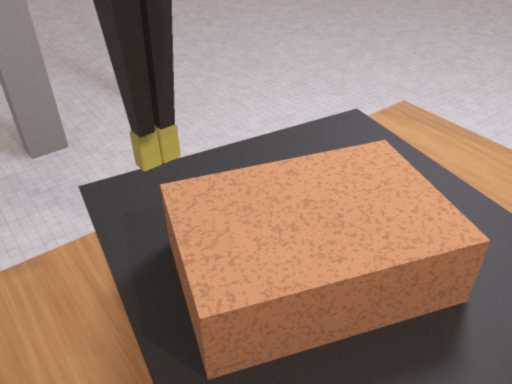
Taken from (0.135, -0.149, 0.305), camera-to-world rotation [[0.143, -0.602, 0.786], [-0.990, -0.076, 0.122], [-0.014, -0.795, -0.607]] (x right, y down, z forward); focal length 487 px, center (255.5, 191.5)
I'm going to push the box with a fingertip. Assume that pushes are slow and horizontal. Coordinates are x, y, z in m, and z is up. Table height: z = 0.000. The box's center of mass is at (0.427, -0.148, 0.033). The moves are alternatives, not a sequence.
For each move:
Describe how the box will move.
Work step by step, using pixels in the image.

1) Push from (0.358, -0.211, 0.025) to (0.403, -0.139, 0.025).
Center of mass: (310, 241)
Path: (395, 325) to (296, 268)
Looking along the push, its line passes 0.025 m left of the center of mass.
Pushing on the left turns it clockwise.
Answer: It slides, and turns clockwise by about 10° (seen from above).

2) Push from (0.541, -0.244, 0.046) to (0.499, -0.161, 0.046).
Center of mass: (310, 241)
Path: (419, 159) to (330, 177)
Looking along the push, its line passes 0.058 m right of the center of mass.
Pushing on the right turns it counterclockwise.
Answer: It slides, and turns counterclockwise by about 15° (seen from above).
